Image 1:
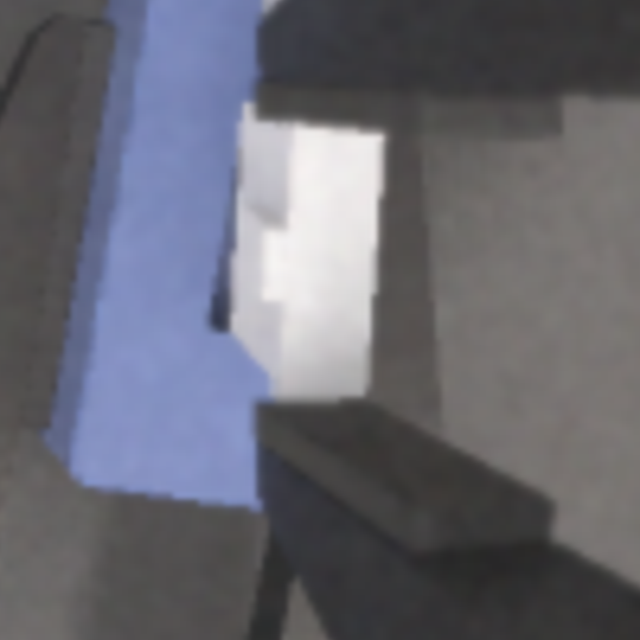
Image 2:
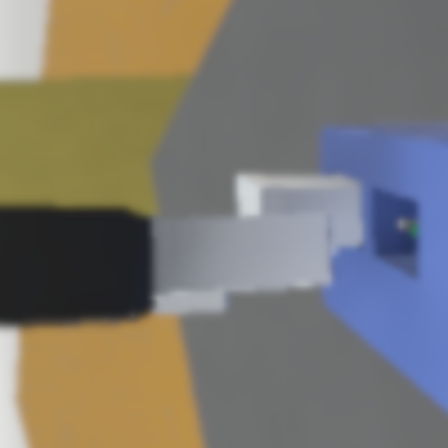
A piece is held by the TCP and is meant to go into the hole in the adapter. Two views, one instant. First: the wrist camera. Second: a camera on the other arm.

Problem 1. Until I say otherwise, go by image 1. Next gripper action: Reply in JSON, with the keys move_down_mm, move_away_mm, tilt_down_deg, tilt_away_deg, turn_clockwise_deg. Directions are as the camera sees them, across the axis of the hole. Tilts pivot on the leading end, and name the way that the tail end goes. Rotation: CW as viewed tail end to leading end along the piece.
{"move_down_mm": 0.5, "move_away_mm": 1.6, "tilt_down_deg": -7, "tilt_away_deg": -1, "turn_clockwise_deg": 9}
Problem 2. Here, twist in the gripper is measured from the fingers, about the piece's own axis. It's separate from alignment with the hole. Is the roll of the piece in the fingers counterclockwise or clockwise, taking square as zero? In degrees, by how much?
clockwise, 1 deg
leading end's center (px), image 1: (272, 216)
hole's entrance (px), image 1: (265, 222)
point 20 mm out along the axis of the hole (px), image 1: (351, 249)
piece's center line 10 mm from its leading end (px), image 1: (311, 249)
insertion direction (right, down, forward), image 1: [-0.15, 0.00, 0.99]
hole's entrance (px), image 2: (394, 230)
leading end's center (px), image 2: (303, 253)
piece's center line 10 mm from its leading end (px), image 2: (172, 259)
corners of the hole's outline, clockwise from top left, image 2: (372, 186), (418, 201), (419, 282), (373, 255)
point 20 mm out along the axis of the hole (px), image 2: (129, 239)
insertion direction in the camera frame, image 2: [0.98, -0.02, 0.17]
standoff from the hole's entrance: 6.9 mm
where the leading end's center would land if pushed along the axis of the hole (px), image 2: (392, 249)
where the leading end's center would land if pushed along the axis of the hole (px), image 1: (246, 209)
